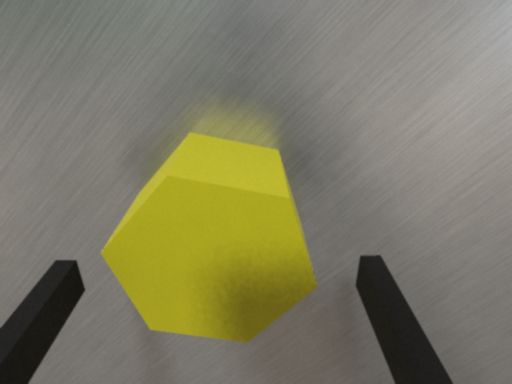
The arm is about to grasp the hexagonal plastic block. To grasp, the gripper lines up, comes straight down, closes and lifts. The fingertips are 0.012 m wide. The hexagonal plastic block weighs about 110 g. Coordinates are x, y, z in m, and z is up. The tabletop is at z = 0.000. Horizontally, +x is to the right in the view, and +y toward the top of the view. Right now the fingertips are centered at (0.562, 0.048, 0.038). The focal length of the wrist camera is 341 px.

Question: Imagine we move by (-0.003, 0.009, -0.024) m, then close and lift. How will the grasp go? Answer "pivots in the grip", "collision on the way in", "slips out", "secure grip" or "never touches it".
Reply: secure grip

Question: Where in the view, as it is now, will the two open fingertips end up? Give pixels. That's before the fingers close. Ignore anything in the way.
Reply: (97, 210) and (333, 206)
